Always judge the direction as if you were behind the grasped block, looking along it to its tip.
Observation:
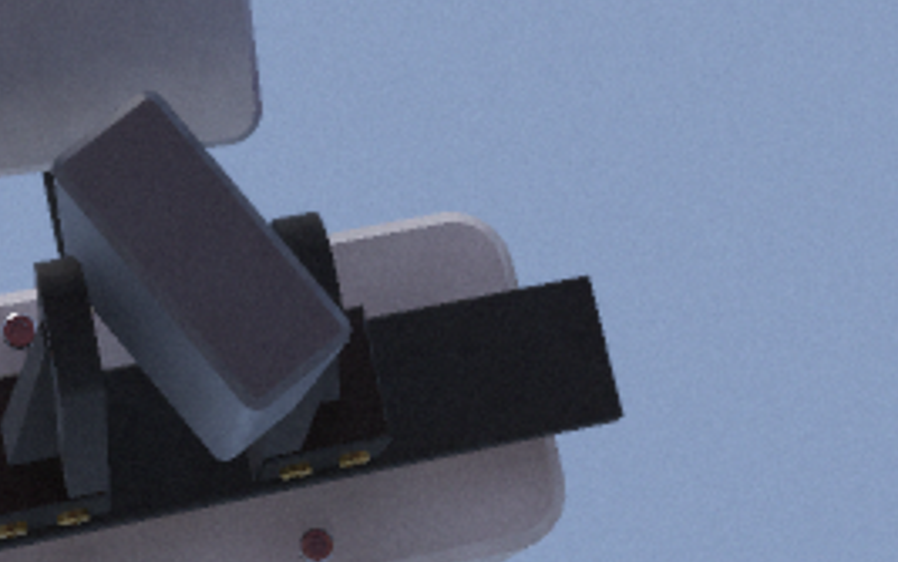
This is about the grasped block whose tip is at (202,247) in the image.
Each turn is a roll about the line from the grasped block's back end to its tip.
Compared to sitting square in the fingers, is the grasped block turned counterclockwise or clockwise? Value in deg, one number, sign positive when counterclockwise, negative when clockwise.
-28.0
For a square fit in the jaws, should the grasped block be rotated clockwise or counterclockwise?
Counterclockwise
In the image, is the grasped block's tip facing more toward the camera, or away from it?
Toward
